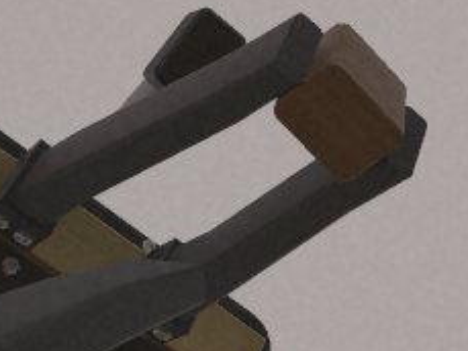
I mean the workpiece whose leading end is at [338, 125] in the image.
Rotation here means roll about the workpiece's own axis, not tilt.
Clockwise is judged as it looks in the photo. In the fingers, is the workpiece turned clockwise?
Yes

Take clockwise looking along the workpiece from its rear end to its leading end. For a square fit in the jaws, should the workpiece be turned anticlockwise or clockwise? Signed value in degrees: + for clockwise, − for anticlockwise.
4.3

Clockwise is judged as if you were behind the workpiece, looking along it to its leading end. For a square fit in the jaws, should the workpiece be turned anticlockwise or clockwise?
Clockwise

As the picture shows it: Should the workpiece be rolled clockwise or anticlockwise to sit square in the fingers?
Anticlockwise
